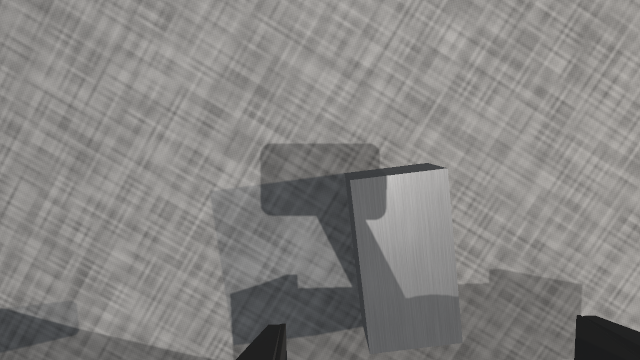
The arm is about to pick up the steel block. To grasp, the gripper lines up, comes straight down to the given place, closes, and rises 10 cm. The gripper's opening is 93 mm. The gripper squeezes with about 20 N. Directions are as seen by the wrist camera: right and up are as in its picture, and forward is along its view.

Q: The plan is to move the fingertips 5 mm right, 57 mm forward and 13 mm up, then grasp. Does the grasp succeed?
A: No.

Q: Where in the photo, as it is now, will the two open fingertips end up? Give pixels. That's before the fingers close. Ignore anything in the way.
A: (307, 269) and (507, 263)

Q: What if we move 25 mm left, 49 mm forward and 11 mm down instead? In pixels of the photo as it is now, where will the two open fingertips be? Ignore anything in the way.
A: (238, 327) and (449, 321)

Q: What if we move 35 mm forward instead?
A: (293, 313) and (521, 307)

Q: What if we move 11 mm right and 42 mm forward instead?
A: (321, 307) and (540, 301)
